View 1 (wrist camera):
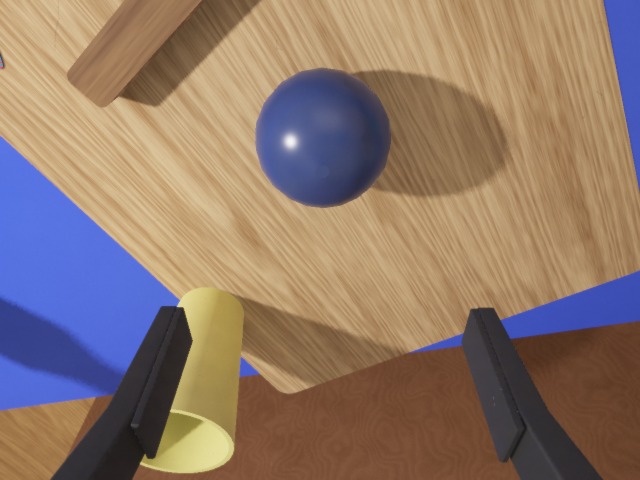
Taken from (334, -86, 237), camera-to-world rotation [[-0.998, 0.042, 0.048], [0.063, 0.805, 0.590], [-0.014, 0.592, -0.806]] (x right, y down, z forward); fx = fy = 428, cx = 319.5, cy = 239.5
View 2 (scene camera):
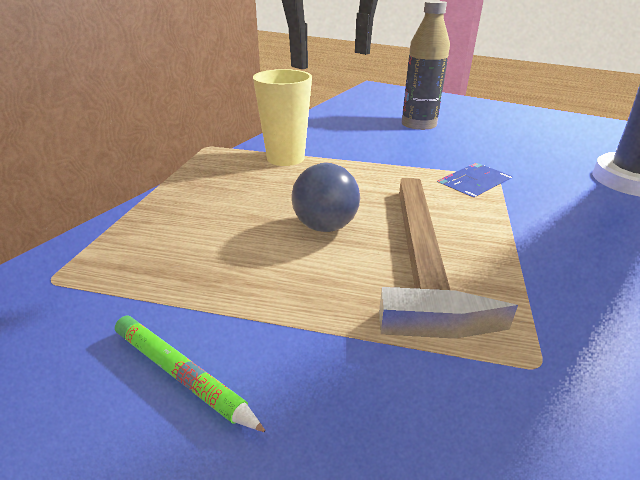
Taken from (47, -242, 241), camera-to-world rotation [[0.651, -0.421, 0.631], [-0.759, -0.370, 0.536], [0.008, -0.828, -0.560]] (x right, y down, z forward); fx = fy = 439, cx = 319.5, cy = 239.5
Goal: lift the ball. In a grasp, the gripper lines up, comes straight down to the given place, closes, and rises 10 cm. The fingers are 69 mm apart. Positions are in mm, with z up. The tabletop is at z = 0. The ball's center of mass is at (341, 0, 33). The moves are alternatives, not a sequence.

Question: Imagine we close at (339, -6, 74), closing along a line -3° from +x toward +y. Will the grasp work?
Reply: No.

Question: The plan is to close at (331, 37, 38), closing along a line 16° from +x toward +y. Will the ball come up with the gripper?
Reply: No
